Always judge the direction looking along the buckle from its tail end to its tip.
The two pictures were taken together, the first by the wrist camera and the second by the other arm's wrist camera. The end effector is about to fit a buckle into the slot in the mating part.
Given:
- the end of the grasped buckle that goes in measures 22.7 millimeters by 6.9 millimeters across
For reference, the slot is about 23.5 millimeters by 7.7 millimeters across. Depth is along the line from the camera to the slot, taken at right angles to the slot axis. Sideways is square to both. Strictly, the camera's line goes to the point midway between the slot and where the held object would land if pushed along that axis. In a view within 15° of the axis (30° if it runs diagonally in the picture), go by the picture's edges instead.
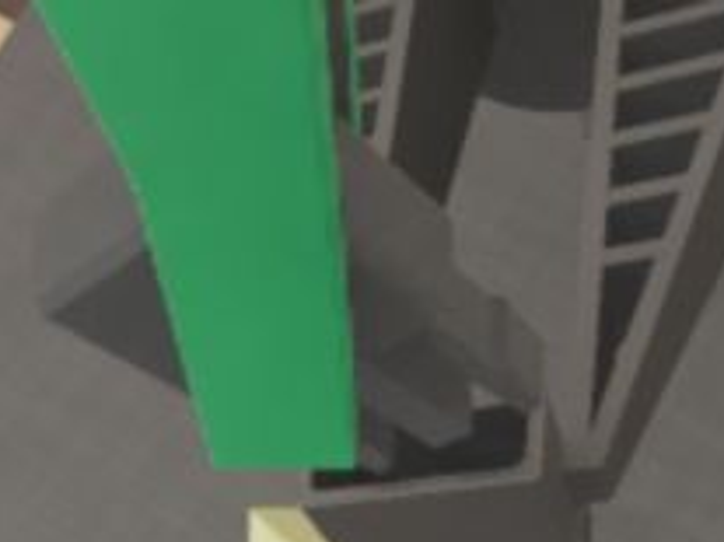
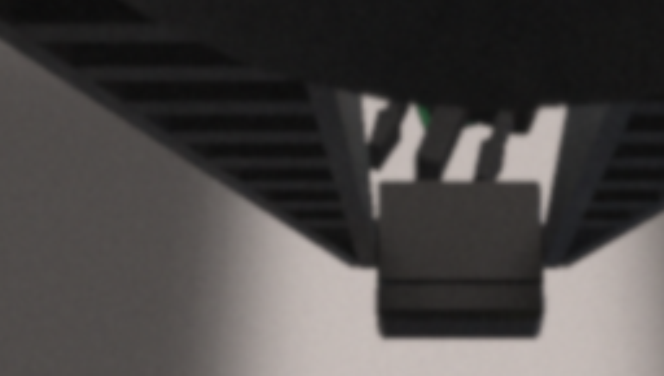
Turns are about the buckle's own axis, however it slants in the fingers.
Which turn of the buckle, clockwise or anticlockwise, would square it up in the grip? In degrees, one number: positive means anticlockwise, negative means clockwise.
+10.1

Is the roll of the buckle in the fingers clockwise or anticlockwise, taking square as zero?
clockwise
